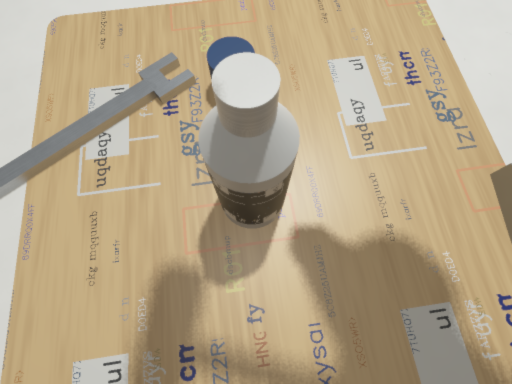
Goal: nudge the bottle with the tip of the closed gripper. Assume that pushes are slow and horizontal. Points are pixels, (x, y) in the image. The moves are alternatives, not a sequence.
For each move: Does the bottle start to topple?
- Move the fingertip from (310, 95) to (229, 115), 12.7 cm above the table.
Yes
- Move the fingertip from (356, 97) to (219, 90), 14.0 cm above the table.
Yes
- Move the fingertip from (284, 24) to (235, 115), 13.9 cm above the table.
Yes
